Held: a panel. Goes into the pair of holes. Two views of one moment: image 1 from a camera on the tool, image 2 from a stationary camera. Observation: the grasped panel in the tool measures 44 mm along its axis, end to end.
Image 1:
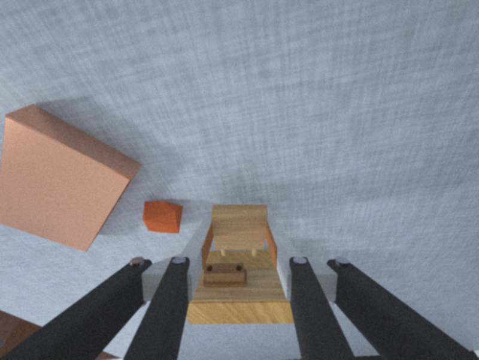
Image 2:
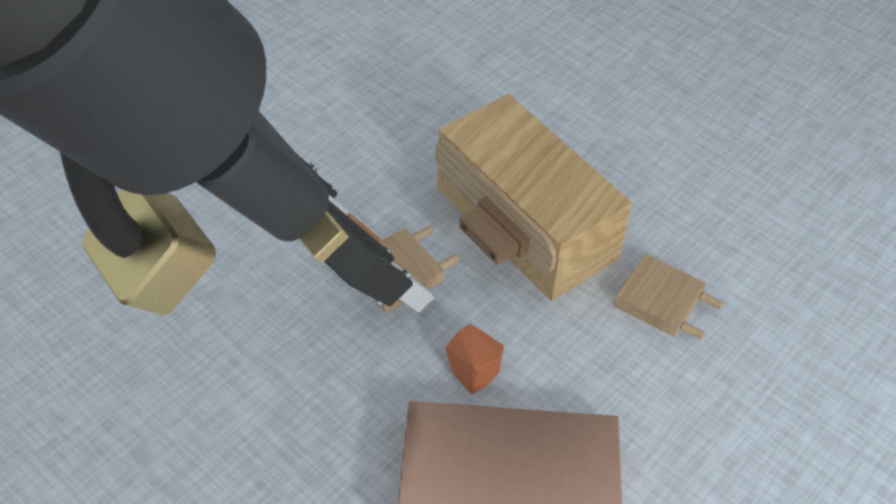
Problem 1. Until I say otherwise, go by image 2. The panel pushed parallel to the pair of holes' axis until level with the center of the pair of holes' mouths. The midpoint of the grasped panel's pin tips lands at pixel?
[463, 232]
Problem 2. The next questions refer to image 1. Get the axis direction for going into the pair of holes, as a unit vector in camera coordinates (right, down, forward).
[0.02, 0.79, 0.62]
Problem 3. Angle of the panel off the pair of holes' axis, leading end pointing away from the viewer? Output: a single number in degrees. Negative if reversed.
-1
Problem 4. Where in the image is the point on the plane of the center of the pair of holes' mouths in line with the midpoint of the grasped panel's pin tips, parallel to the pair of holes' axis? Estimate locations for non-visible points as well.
[239, 262]
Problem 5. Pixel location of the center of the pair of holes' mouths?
[224, 268]
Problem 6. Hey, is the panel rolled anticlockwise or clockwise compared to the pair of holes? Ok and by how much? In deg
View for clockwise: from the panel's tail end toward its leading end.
0°
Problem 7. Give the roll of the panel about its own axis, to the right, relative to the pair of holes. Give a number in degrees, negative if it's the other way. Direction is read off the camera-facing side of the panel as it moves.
0
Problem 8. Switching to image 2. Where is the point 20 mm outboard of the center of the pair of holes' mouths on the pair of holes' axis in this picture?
[444, 260]
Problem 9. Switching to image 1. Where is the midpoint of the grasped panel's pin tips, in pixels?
[239, 254]
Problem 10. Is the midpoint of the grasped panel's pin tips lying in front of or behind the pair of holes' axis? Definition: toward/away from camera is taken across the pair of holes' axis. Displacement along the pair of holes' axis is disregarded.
behind
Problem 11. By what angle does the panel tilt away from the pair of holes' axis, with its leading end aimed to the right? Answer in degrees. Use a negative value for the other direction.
-2
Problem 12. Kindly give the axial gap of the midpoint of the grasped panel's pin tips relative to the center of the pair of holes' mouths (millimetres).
11.0 mm
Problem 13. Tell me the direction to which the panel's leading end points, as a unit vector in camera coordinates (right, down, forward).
[0.00, 0.80, 0.60]
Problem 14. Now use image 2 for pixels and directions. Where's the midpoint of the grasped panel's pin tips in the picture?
[444, 242]
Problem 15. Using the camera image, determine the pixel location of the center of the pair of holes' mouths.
[478, 241]
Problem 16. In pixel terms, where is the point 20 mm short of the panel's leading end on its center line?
[409, 262]
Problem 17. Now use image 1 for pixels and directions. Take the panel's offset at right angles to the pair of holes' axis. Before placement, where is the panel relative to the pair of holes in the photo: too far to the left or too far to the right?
It's too far to the right.
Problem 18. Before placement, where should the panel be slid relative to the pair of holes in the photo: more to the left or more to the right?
It should be slid more to the left.
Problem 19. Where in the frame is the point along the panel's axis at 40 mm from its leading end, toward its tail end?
[239, 214]
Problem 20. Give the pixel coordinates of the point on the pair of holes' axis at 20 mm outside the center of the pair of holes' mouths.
[222, 252]
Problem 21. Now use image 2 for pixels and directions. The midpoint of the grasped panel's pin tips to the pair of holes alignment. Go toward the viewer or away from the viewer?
toward
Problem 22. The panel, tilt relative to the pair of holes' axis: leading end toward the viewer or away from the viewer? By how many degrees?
toward, 2°
